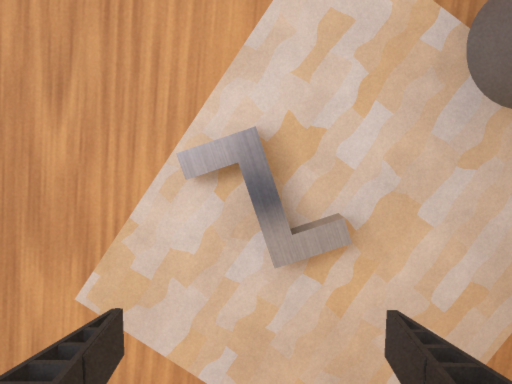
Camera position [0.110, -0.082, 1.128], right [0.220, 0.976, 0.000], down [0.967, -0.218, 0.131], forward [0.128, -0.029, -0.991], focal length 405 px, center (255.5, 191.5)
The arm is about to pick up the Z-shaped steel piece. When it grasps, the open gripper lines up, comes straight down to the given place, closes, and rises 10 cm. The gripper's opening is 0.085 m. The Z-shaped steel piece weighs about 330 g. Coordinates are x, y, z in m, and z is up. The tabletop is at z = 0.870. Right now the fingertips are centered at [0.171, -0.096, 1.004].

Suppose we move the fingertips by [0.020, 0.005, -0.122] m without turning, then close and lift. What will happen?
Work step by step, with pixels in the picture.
Open fingertips: [202, 268] and [337, 269]
Their height above the table: 0.012 m
Way in: clear.
The fingers overlap it by 0.005 m from their tips.
They only catch its edge, so the first finger pushes it aside.
Answer: A finger catches its edge, and pushes it aside.

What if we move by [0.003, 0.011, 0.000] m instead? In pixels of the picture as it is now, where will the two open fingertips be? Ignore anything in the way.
[158, 332] and [419, 333]

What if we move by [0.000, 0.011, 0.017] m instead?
[141, 352] and [443, 354]

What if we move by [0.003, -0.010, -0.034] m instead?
[129, 304] and [336, 306]

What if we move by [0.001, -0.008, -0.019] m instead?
[121, 314] and [349, 315]
